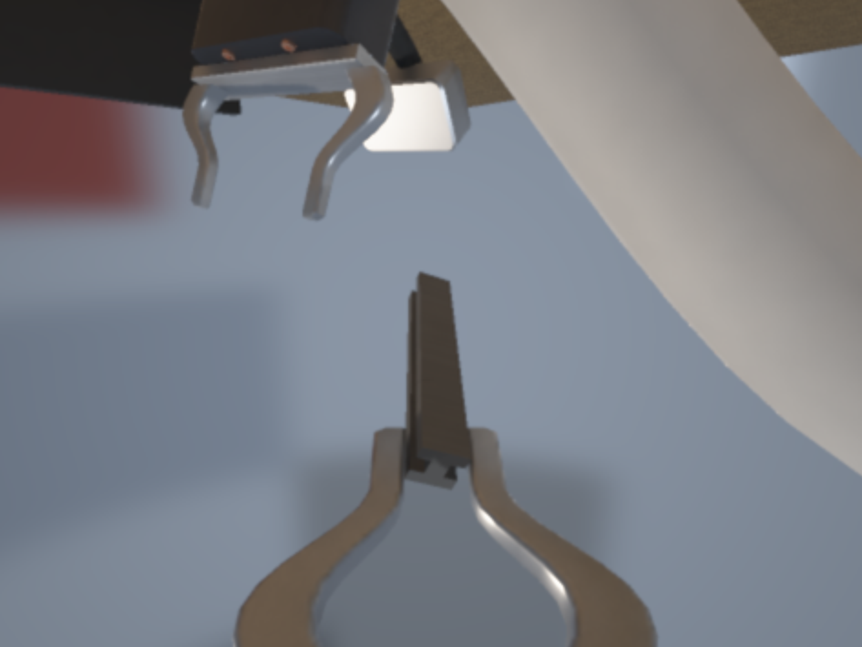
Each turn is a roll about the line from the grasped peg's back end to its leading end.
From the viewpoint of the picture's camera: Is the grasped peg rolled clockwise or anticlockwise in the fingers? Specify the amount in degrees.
clockwise, 20 degrees
